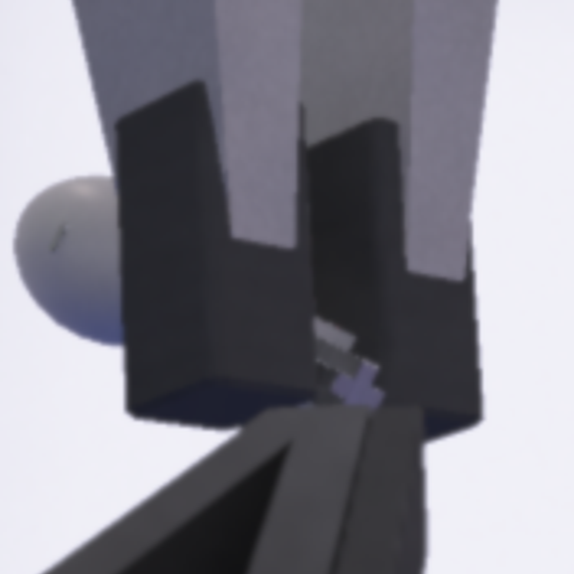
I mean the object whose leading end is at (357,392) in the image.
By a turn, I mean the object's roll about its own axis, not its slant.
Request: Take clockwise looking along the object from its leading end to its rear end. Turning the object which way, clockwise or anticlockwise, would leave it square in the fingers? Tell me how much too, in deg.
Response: 12.0° anticlockwise
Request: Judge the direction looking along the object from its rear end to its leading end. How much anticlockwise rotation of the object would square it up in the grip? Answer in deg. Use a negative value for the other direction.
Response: -12.0
